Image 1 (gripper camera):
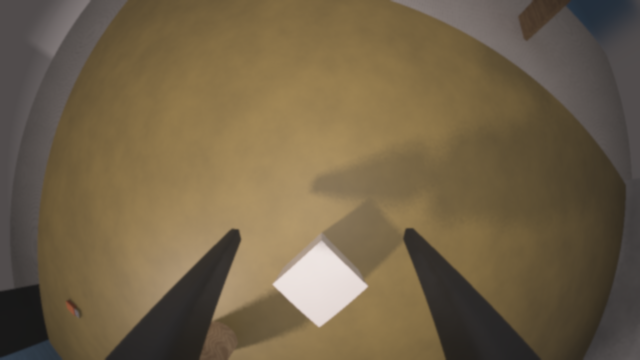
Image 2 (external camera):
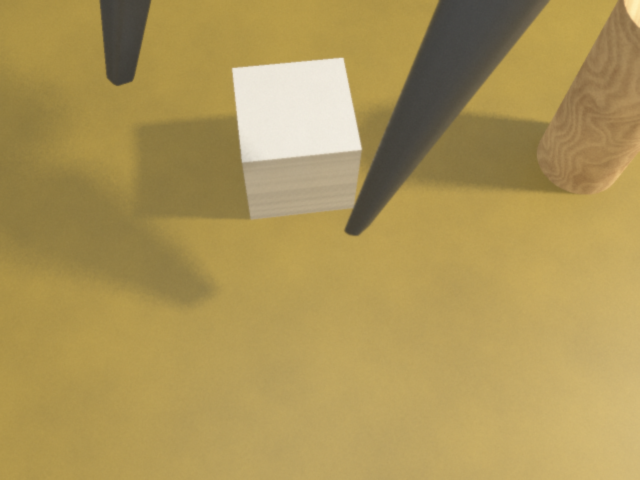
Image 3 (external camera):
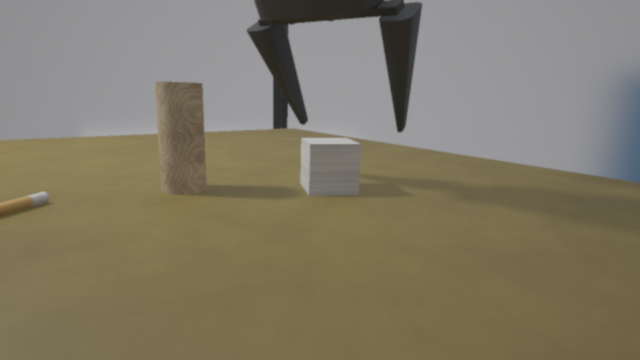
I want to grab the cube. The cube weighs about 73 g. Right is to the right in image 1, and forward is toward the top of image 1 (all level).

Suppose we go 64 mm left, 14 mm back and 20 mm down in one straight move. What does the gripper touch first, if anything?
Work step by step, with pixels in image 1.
Path of the gripper's tip: (322, 236) to (230, 250)
Height above the table: 54 mm to 34 mm
After 42 mm, a finger hits the cube at (338, 258).
Answer: The cube
